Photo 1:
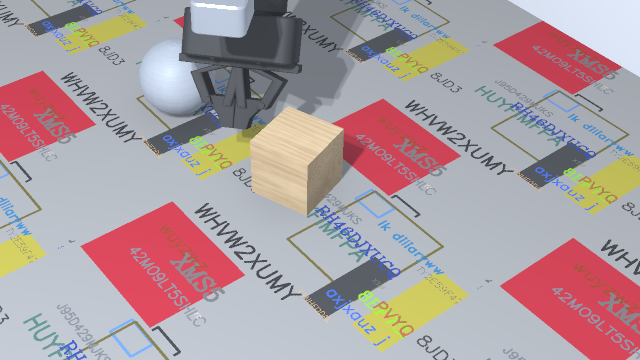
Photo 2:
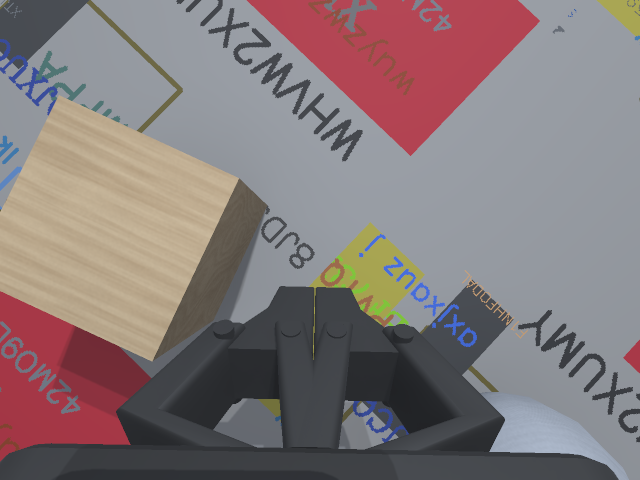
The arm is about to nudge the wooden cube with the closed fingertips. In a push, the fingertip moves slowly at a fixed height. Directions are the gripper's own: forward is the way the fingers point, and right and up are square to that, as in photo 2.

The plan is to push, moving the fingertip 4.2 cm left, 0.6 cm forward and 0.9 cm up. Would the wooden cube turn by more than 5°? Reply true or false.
true

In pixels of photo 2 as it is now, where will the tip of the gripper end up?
[171, 270]

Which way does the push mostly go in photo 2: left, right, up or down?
left

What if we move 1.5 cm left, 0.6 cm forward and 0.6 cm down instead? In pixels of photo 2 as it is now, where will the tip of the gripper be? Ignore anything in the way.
[266, 310]

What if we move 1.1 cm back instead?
[313, 340]

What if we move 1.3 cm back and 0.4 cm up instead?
[313, 332]

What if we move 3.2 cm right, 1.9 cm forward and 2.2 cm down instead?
[400, 323]
